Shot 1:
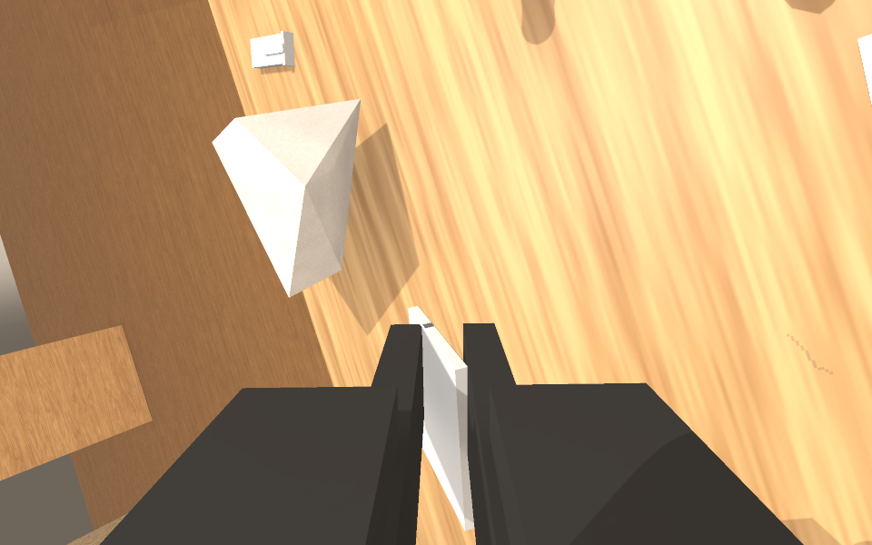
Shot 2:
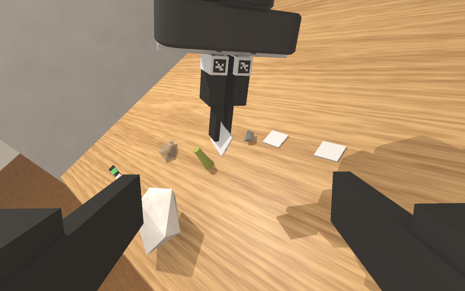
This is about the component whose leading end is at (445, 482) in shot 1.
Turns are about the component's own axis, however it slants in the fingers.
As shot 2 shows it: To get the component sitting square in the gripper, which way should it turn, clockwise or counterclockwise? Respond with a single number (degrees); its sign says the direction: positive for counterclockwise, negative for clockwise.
20
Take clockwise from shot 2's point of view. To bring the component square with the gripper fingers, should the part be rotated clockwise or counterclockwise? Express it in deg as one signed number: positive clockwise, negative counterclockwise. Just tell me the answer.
-20
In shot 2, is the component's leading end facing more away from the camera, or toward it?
Toward
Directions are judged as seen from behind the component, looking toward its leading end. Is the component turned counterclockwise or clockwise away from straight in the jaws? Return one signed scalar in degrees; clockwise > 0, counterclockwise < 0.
-20
